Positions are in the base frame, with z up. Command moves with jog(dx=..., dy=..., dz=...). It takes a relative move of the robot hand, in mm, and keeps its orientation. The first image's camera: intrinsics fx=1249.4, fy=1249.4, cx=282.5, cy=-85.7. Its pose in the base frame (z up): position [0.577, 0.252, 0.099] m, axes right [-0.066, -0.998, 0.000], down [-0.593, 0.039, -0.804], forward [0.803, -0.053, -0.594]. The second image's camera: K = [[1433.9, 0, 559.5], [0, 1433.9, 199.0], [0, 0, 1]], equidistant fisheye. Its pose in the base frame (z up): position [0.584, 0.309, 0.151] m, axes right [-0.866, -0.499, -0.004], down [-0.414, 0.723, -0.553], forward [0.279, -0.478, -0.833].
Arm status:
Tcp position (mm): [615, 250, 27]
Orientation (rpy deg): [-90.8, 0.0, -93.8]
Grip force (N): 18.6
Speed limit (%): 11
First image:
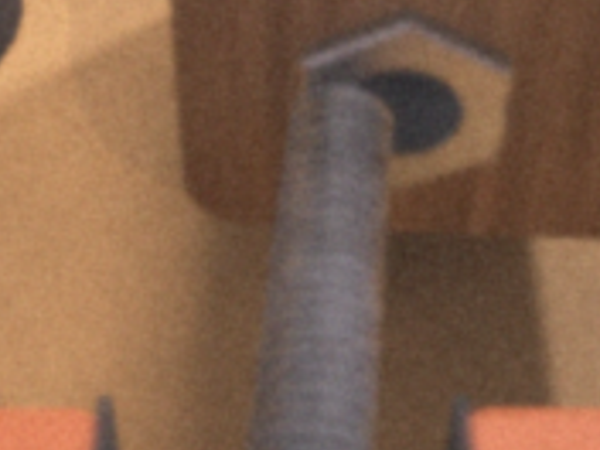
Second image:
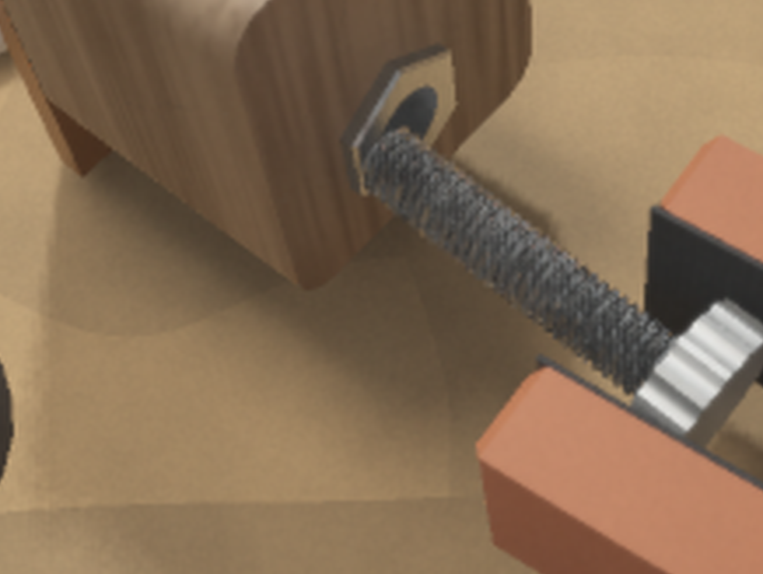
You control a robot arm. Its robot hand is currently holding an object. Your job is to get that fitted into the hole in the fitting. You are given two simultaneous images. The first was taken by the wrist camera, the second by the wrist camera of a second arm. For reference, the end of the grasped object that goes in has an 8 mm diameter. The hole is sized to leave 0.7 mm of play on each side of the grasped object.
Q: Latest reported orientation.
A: [-90.8, 0.0, -93.8]
